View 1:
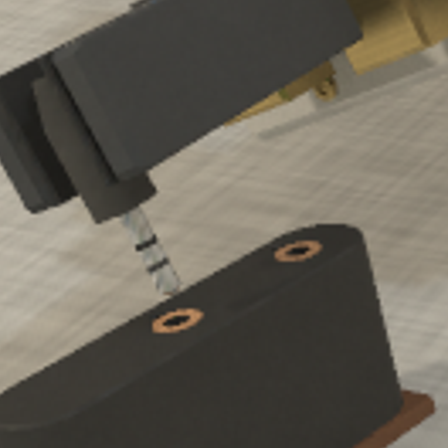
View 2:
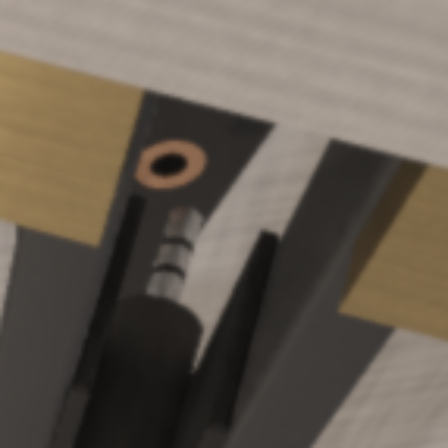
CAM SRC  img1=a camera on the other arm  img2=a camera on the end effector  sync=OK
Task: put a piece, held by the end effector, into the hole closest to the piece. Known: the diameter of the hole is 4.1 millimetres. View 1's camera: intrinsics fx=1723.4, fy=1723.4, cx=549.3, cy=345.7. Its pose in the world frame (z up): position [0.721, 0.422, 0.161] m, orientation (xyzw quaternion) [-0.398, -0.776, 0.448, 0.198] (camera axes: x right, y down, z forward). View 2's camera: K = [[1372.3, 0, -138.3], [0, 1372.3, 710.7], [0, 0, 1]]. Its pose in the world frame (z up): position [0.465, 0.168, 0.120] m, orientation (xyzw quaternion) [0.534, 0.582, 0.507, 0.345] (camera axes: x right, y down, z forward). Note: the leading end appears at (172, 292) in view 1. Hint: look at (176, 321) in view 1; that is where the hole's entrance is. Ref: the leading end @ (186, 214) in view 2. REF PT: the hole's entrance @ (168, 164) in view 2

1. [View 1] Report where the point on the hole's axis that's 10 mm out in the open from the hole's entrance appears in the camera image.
(158, 260)
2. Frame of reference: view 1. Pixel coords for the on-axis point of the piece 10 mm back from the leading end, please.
(140, 232)
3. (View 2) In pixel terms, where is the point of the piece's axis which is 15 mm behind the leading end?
(152, 332)
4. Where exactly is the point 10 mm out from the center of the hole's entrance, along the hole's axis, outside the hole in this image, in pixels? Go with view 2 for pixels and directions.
(173, 245)
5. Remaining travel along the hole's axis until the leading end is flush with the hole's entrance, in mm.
5.4 mm
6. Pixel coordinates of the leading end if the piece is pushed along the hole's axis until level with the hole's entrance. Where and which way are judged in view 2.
(183, 171)
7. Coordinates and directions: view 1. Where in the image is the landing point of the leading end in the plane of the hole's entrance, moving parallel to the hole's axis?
(182, 324)
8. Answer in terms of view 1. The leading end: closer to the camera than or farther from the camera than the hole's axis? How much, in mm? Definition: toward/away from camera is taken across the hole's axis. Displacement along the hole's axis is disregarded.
2.0 mm closer
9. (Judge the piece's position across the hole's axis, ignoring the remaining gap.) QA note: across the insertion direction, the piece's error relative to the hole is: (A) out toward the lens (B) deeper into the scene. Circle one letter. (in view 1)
A
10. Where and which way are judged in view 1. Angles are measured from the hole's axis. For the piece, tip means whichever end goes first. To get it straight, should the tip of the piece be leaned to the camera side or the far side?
Lean it 11.5° to the far side.
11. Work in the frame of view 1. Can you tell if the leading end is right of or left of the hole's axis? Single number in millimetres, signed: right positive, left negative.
0.6
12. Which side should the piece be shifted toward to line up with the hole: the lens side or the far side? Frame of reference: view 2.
the lens side
